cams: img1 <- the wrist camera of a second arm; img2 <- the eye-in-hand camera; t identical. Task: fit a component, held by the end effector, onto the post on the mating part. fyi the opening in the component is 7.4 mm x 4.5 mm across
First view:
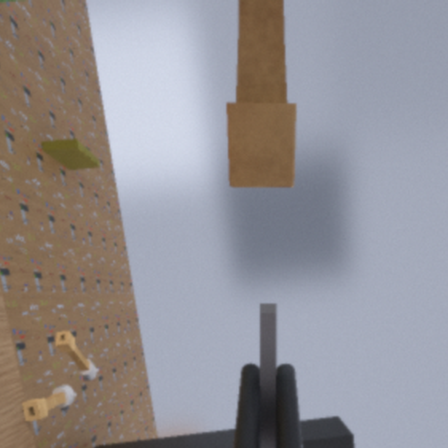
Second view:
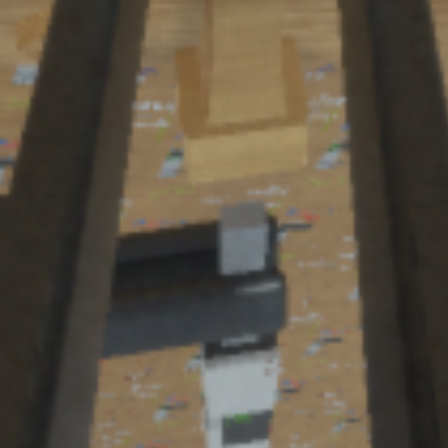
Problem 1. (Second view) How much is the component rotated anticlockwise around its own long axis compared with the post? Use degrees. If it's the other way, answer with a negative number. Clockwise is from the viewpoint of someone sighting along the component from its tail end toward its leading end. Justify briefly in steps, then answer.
Across its leading end, its midline runs from (181, 140) to (297, 125)
Matched to the post, that would run from (181, 139) to (297, 125)
So it's rolled about 0°
Answer: 0
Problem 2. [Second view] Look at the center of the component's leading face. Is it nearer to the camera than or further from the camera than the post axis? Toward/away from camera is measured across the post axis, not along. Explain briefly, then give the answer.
The second view: leading end at (239, 132), post at (243, 216)
The first view: leading end at (262, 183), post at (268, 308)
Let g be the gap along the axis, d the offset away from the second view's camera, and s the offset to the right in the second view
s ≈ -0.9 mm
In the second view it looks 10.6 mm out along the axis: 0.35 g + 0.94 d + 0.01 s = 10.6
In the first view it looks 25.3 mm out along the axis: 0.94 g + 0.05 d + 0.33 s = 25.3
Solving: g = 27.2 mm, d = 1.2 mm
Answer: Further
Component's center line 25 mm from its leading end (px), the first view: (261, 32)
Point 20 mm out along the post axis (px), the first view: (268, 219)
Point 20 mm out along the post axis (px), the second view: (245, 162)
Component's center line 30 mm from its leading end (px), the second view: (243, 21)
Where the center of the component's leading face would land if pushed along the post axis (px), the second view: (237, 208)
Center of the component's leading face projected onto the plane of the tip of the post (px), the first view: (262, 309)
